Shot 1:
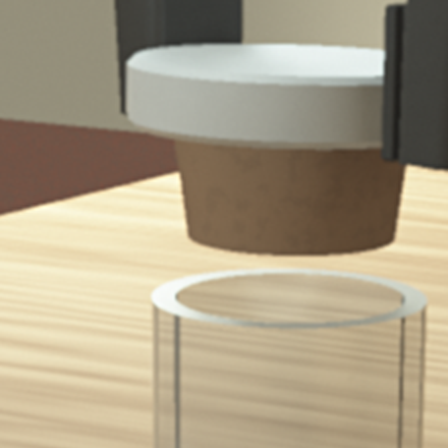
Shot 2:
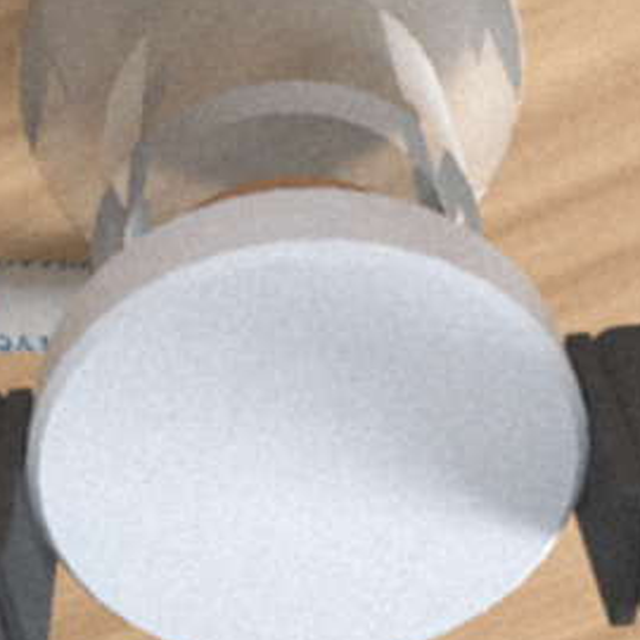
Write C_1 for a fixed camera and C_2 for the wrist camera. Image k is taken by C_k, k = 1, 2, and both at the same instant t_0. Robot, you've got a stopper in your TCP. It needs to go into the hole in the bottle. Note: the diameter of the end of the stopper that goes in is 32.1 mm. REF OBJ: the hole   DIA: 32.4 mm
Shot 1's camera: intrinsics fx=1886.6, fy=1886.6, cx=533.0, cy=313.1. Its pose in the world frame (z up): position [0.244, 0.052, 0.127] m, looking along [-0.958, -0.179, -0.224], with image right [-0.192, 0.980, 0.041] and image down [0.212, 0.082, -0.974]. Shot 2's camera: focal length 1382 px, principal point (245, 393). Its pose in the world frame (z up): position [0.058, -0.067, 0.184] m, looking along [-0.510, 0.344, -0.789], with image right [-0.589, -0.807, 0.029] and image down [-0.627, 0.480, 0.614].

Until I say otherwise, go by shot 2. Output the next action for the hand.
It's lined up and straight, so guide it straight in.
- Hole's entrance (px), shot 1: (290, 296)
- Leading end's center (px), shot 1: (292, 236)
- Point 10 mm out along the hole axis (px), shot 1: (291, 227)
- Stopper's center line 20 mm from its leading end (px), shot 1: (293, 94)
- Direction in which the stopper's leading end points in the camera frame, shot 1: [-0.04, 0.97, 0.22]
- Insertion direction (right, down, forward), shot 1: [-0.04, 0.97, 0.22]
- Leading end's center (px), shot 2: (291, 311)
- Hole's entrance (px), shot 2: (286, 261)
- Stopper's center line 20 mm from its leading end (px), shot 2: (304, 448)
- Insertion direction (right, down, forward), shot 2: [-0.03, -0.61, 0.79]
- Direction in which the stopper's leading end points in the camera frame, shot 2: [-0.03, -0.61, 0.79]
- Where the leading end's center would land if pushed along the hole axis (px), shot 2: (286, 261)
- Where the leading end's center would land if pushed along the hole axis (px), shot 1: (291, 296)
